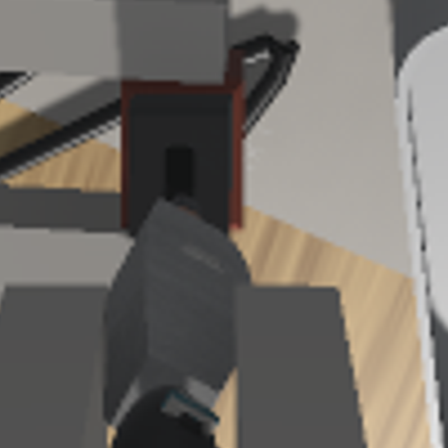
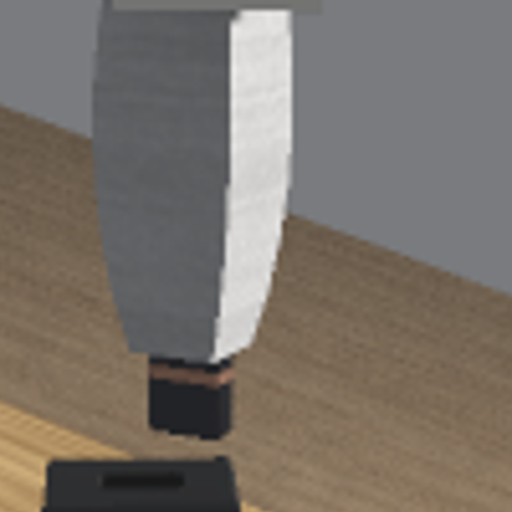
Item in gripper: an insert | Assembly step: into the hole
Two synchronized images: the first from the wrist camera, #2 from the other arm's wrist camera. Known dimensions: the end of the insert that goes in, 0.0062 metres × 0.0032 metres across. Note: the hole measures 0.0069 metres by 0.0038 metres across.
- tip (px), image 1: (177,221)
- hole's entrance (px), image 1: (179,176)
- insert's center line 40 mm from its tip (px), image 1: (166,388)
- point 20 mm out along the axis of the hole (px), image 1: (170,239)
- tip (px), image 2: (189,431)
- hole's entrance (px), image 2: (140,480)
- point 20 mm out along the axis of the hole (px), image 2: (140,221)
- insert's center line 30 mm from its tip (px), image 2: (195,43)
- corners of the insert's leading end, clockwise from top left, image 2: (145,430), (163,420), (234,431), (217,442)
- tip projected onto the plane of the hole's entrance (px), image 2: (190,480)
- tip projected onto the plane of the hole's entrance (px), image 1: (178,210)

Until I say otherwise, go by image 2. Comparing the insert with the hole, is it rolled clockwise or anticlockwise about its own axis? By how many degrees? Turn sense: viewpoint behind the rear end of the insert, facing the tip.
clockwise, 28 deg

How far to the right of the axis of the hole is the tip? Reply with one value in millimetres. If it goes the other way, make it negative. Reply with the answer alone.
4

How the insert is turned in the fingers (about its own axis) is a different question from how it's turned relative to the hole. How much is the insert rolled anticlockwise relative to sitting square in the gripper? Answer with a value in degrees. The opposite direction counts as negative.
-28

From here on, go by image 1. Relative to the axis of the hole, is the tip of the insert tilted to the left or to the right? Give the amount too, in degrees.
left, 1 deg
